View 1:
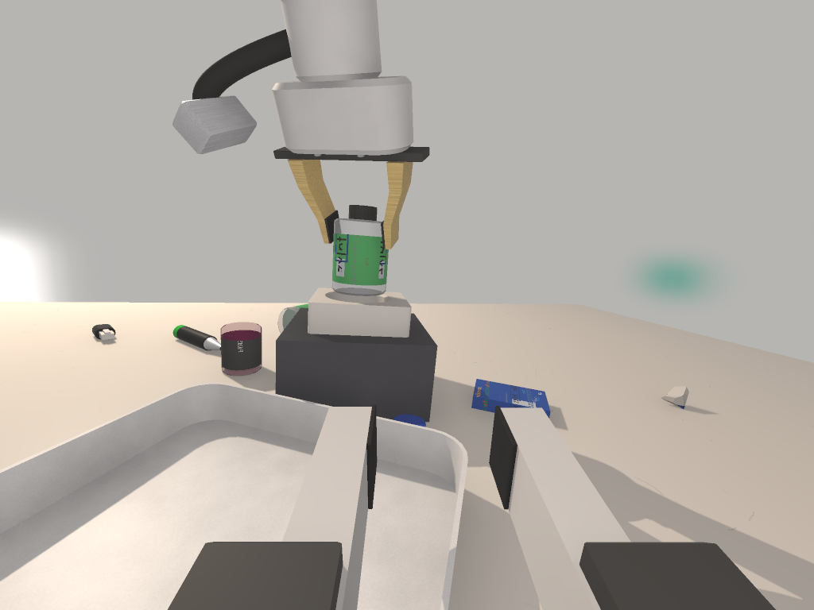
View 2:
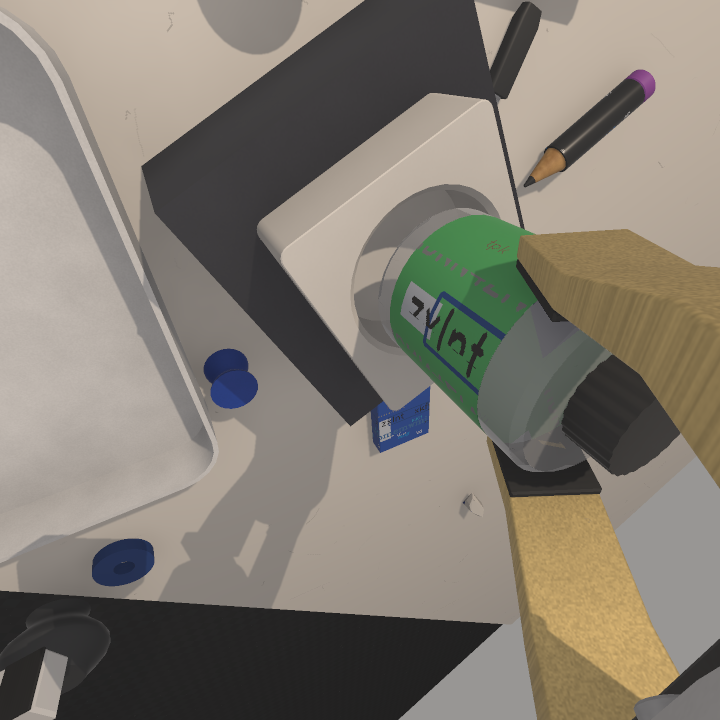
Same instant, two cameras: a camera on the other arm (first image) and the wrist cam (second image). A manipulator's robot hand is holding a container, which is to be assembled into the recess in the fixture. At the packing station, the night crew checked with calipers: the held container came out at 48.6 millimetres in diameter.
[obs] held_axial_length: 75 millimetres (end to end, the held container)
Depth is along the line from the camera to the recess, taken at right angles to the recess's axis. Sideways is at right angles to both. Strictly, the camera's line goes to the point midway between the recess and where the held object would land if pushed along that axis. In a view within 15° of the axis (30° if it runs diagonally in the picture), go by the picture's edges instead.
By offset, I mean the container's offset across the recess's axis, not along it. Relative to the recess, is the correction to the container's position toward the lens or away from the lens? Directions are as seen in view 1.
Toward the lens

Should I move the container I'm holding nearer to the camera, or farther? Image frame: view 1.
I should move it nearer.
